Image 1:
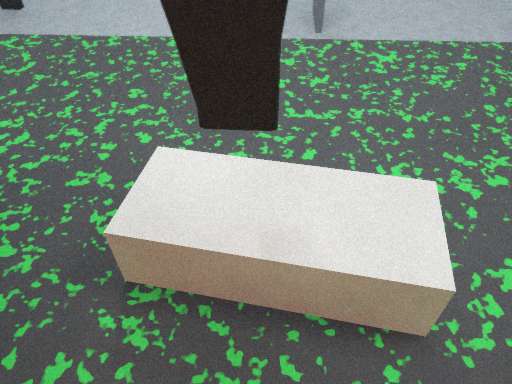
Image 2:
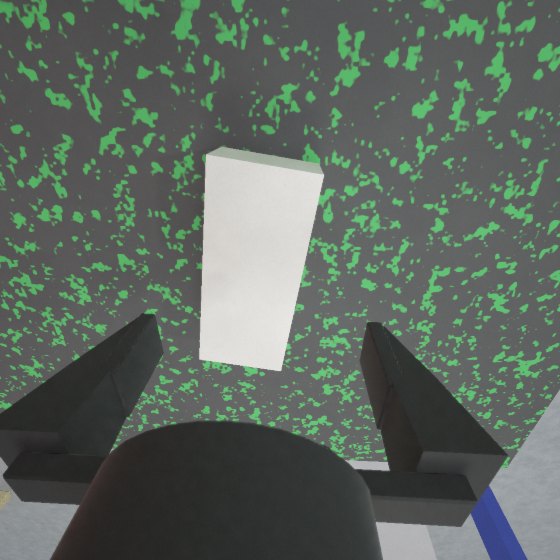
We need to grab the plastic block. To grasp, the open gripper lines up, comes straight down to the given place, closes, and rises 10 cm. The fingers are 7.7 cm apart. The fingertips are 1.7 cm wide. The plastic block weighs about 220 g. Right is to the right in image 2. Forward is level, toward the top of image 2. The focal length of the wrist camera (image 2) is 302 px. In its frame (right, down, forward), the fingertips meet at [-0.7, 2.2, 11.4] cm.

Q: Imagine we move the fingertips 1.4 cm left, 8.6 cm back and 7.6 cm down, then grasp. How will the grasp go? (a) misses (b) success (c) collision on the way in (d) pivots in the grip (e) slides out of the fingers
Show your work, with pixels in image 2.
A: Open fingertips: [204, 357] and [308, 361]
Their height above the table: 1.8 cm
Way in: clear.
The fingers overlap it by 1.6 cm from their tips.
They meet a corner or a slope.
That's too steep for friction to hold.
Answer: e
